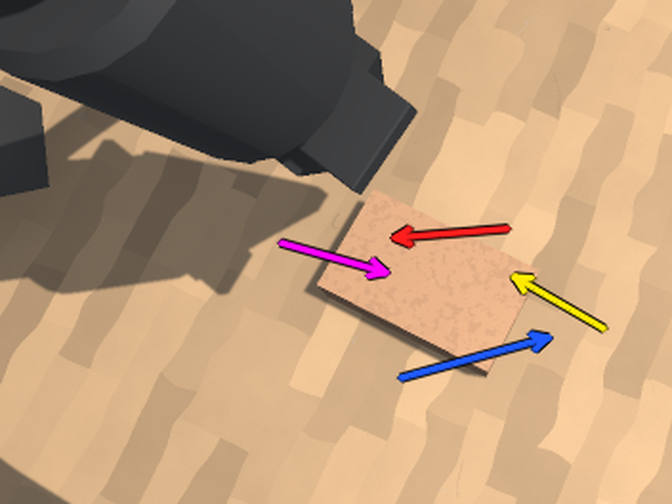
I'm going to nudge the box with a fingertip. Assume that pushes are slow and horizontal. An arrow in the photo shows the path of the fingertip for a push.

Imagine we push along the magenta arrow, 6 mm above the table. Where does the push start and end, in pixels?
From [281, 242] to [385, 272]

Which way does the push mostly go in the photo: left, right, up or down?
right

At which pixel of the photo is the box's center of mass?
[430, 283]

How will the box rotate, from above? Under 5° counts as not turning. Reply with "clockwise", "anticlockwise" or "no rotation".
no rotation
